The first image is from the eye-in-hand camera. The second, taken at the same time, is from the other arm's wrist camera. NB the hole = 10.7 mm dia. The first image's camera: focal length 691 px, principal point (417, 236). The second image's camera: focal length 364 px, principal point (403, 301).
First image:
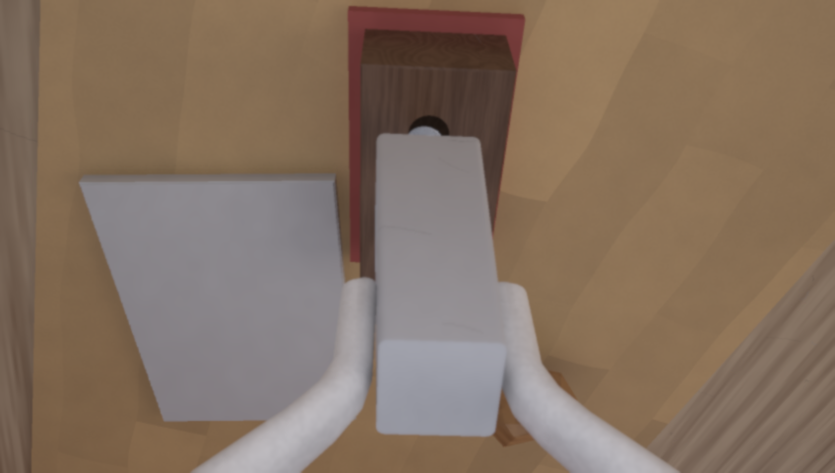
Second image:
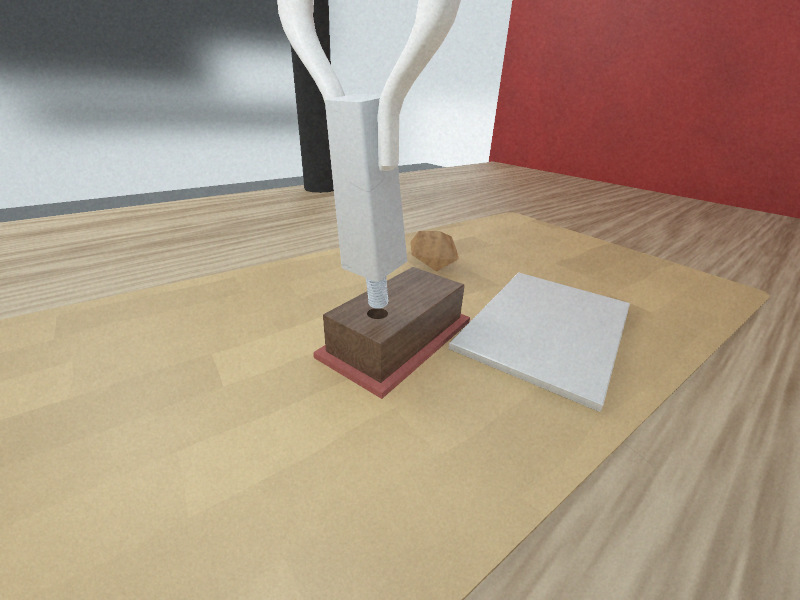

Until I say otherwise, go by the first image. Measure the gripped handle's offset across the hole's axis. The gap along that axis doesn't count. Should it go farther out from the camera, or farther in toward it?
Farther out from the camera, 1.0 mm.
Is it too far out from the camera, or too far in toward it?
Too far in toward the camera, 1.0 mm.
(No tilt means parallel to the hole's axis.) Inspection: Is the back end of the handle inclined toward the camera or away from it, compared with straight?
The back end is inclined 7.6° toward the camera.
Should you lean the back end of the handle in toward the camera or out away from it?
away
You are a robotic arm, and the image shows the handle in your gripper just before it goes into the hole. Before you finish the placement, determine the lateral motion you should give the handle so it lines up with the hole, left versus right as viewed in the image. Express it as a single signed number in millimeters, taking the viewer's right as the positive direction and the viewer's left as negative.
+1.4 mm
